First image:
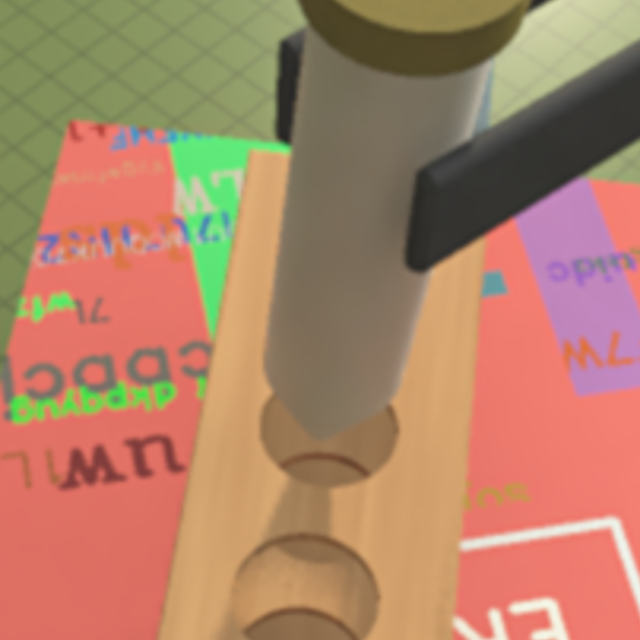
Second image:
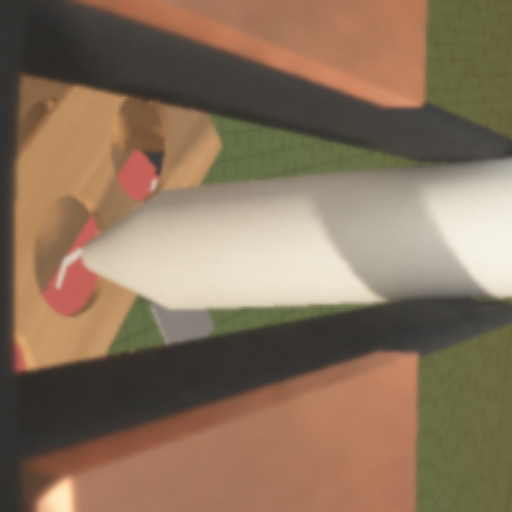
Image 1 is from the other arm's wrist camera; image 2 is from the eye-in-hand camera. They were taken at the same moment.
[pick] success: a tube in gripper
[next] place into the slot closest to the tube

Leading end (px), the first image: x=320, y=425
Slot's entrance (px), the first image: x=328, y=427
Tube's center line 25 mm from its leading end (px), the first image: x=341, y=325
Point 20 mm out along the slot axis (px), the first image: x=337, y=341
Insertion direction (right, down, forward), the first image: [-0.01, 0.53, 0.85]
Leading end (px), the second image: x=90, y=255
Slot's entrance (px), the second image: x=73, y=255
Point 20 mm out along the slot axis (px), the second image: x=177, y=259
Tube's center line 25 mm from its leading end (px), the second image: x=224, y=245
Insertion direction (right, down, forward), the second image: [-0.97, -0.04, 0.26]
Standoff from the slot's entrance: 0.22 cm
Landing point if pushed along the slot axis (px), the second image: x=80, y=254
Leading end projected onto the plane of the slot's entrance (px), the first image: x=319, y=434
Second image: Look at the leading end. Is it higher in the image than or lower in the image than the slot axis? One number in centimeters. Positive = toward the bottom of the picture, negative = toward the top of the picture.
-0.02
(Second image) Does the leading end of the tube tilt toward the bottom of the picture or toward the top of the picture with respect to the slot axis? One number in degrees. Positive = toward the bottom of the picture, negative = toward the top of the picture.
5
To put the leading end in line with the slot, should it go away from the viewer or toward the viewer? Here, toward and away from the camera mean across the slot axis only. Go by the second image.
Toward
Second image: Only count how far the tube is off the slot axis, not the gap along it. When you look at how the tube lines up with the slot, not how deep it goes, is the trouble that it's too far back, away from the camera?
Yes
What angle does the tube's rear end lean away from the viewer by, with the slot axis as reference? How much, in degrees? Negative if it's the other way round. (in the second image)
0
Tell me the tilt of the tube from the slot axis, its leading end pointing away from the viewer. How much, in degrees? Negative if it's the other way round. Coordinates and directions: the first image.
3
